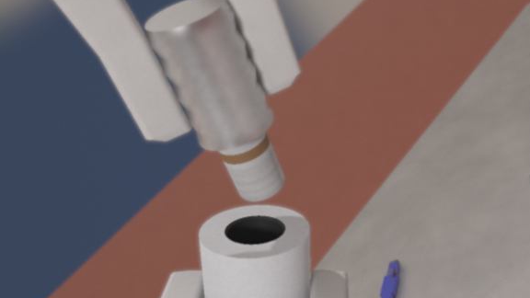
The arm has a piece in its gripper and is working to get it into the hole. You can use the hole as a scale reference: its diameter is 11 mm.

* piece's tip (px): (262, 186)
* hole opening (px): (255, 229)
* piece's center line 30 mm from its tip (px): (203, 52)
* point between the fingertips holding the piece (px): (226, 108)
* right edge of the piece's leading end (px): (284, 179)
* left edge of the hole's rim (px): (226, 231)
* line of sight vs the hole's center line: 61.3°
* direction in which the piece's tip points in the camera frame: [0.25, 0.78, 0.57]
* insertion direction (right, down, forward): [-0.02, 0.92, 0.38]
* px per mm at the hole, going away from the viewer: 2.4
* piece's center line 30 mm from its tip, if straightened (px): (255, 35)
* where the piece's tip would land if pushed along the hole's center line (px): (264, 217)
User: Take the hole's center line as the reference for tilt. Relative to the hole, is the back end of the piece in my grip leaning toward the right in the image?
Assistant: No
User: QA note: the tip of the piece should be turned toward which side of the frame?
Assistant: Left
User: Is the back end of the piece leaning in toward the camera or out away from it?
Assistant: toward
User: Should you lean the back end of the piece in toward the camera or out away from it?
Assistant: away
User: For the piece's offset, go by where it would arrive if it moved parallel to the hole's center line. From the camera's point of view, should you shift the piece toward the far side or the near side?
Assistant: The near side
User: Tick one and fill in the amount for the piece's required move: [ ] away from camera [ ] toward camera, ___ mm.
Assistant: Toward camera, 4.7 mm
